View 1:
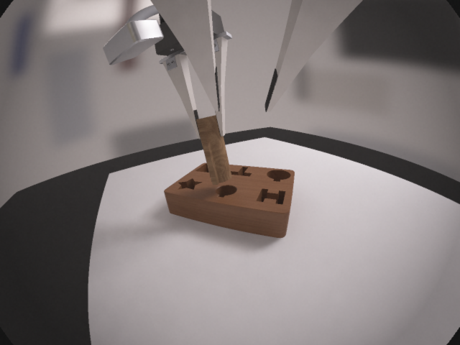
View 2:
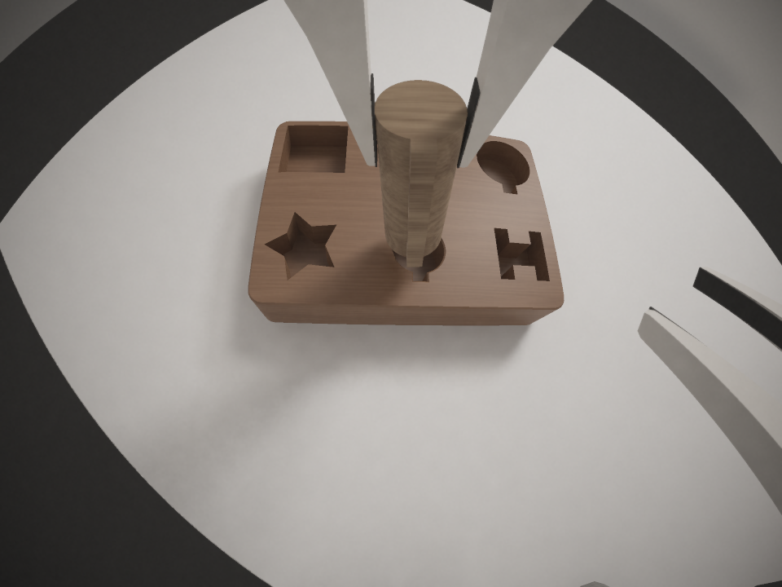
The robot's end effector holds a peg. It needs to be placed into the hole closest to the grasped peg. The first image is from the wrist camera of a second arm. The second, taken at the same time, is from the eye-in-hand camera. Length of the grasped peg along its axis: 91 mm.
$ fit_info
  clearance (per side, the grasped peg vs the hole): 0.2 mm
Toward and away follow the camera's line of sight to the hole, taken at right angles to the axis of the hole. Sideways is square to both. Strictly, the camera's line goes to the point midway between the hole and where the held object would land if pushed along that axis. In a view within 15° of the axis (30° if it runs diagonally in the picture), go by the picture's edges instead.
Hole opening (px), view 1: [226, 189]
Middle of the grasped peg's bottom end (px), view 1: [221, 178]
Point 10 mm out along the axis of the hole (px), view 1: [225, 183]
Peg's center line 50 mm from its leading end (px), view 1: [213, 145]
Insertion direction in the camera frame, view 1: [0.06, 0.92, 0.39]
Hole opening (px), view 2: [419, 248]
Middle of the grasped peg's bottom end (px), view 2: [413, 232]
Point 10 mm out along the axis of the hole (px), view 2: [422, 240]
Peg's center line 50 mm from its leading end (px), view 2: [416, 177]
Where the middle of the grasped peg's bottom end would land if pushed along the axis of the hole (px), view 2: [408, 246]
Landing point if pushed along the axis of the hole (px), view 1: [222, 189]

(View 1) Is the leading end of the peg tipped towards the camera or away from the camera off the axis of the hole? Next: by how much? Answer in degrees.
Towards, 3°

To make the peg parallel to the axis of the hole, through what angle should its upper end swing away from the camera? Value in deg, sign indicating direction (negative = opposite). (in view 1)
-3

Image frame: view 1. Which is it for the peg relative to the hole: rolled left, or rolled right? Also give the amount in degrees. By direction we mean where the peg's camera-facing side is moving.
Left, 1°

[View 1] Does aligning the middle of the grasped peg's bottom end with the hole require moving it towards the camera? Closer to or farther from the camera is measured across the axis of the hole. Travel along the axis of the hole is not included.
Yes

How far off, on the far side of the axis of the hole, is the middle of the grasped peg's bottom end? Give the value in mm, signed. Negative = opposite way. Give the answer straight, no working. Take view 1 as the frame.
3.6
